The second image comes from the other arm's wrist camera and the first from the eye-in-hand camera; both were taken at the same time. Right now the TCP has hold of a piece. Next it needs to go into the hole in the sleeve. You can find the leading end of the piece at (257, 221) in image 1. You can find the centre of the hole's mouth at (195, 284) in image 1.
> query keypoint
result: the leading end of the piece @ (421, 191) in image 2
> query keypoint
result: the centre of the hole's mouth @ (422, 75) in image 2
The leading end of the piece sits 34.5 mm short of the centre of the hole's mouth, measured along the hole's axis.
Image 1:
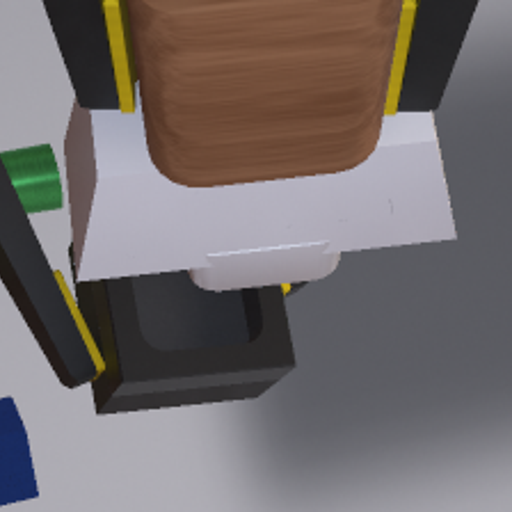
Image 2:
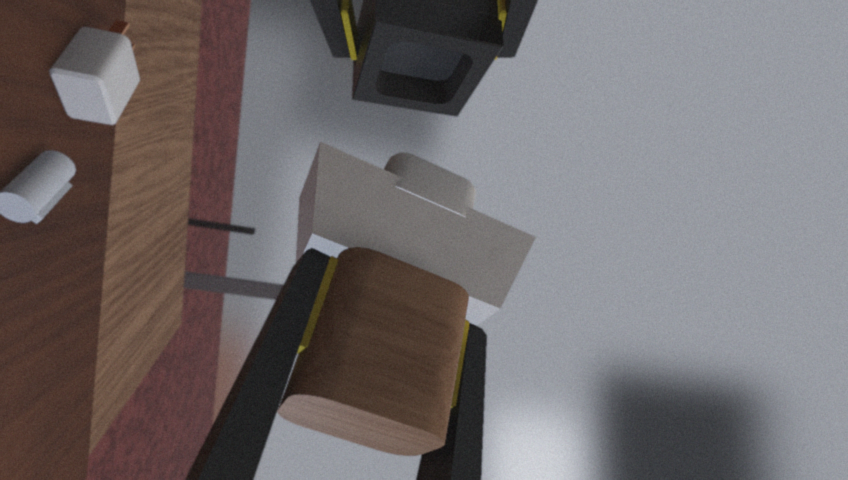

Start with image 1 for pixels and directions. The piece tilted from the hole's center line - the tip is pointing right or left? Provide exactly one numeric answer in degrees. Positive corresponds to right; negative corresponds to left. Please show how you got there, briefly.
Tip at (257, 221)
30 mm back along its center line: (258, 98)
If it were straight, that would be at (329, 132)
The difference has a component of 67.2 px left
At about 7.23 px/mm, that's 67.2 / 7.23 = 9.3 mm
Its tail end leans asin(9.3 / 30) = 18° that way, so its tip points right
Answer: +18
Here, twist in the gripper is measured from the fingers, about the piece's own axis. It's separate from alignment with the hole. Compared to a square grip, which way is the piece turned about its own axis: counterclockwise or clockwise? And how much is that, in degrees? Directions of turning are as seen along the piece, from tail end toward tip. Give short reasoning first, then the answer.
Across its tip, its midline runs from (186, 229) to (327, 213)
Square in the fingers, that would run from (185, 221) to (328, 222)
So it's rolled about 8° counterclockwise
Answer: counterclockwise, 8°
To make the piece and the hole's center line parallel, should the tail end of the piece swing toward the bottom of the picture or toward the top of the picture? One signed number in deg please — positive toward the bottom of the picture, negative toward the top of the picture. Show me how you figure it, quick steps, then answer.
Tip at (257, 221)
30 mm back along its center line: (258, 98)
If it were straight, that would be at (329, 132)
The difference has a component of 28.7 px toward the top of the picture
At about 7.13 px/mm, that's 28.7 / 7.13 = 4.0 mm
Its tail end leans asin(4.0 / 30) = 8° that way, so its tip points toward the bottom of the picture
Answer: +8
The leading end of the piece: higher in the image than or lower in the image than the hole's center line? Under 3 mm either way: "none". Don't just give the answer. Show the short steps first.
Tip at (257, 221), hole at (195, 284)
Gap along the axis ≈ 34.5 mm
Pushed straight in, it lands at (197, 296)
Its miss has a component of 11.3 px toward the bottom of the picture
Scale that way ≈ 5.23 px/mm
Offset = 11.3 / 5.23 = 2.2 mm
Answer: none
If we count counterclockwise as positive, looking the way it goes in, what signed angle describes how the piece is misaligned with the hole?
-5°
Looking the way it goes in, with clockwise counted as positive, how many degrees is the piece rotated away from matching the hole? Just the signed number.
+5
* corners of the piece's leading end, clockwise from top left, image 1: (178, 167), (318, 152), (338, 277), (194, 293)
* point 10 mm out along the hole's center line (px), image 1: (211, 265)
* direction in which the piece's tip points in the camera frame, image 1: [0.00, 0.27, 0.96]
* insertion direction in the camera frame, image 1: [-0.31, 0.13, 0.94]
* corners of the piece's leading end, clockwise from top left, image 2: (397, 147), (479, 184), (442, 228), (369, 197)
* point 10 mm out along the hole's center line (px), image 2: (422, 106)
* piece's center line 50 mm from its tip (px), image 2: (373, 372)
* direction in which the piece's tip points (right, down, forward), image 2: [0.20, -0.80, 0.57]
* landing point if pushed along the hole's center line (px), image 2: (419, 80)
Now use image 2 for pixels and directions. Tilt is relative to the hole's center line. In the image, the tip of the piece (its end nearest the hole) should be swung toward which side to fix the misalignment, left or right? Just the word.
left
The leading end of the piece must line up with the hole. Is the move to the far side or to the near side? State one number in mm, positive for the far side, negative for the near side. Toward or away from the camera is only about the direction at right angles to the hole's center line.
-2.1
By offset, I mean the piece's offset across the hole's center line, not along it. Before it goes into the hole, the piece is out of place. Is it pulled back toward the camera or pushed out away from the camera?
Pushed out
